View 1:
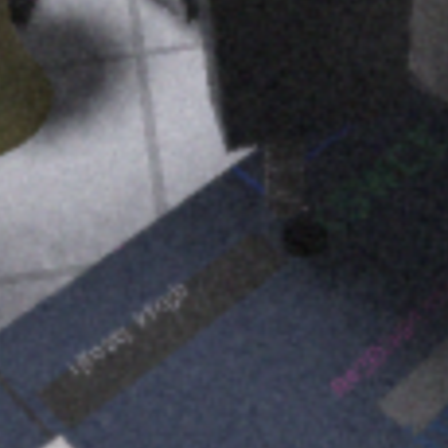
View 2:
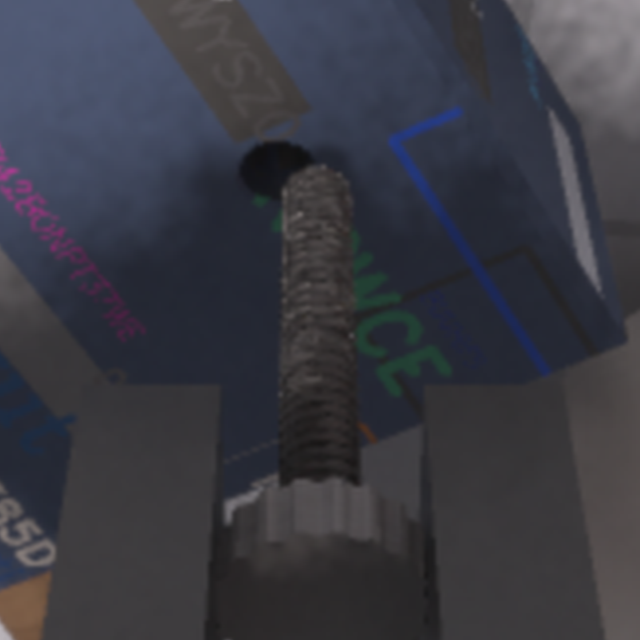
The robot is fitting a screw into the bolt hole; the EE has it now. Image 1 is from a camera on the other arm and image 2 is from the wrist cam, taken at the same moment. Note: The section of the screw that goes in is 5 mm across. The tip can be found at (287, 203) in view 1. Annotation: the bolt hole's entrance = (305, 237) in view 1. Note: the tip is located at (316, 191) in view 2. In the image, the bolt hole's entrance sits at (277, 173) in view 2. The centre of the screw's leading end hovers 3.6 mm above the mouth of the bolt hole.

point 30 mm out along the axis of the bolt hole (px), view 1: (298, 57)
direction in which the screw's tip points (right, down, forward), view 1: [0.05, 0.74, 0.67]
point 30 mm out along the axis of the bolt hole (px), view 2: (266, 515)
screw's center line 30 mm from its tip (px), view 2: (320, 555)
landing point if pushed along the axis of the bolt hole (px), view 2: (316, 159)
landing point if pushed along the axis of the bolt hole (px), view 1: (288, 221)

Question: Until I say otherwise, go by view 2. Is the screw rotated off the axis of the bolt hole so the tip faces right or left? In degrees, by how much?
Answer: 0°

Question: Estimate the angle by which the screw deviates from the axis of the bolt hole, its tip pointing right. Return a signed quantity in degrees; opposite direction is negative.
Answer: 0

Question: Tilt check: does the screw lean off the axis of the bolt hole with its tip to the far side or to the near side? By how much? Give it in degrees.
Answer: 0°

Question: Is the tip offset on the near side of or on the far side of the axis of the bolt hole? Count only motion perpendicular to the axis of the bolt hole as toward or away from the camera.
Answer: near side

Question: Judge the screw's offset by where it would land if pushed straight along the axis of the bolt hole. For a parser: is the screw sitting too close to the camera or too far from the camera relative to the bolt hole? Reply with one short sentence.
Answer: It is too close to the camera.

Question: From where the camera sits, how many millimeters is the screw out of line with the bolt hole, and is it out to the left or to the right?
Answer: 3 mm, to the right
